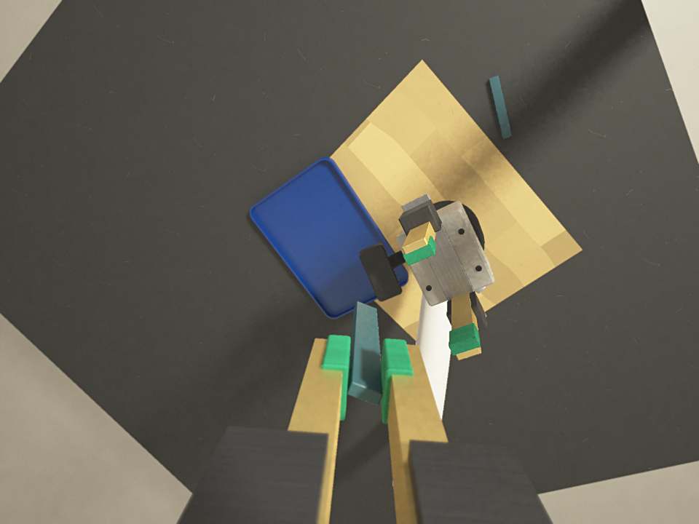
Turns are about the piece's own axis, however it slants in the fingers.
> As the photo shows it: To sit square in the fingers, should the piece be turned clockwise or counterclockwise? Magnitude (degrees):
counterclockwise, 18°
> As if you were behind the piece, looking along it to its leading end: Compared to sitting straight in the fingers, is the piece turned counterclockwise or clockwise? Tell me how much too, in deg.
clockwise, 18°
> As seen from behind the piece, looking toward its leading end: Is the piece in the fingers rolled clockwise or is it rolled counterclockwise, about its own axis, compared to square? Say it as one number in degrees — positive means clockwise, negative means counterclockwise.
18
